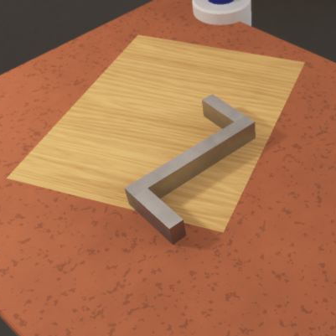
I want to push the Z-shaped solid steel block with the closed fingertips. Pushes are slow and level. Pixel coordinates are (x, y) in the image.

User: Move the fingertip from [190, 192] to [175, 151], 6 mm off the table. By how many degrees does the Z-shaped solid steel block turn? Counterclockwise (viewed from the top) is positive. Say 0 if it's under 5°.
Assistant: -14

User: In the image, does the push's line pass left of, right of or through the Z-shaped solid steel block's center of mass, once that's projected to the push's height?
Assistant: Left of it

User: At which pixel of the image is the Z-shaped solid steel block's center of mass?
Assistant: [194, 161]

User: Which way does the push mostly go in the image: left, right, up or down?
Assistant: up
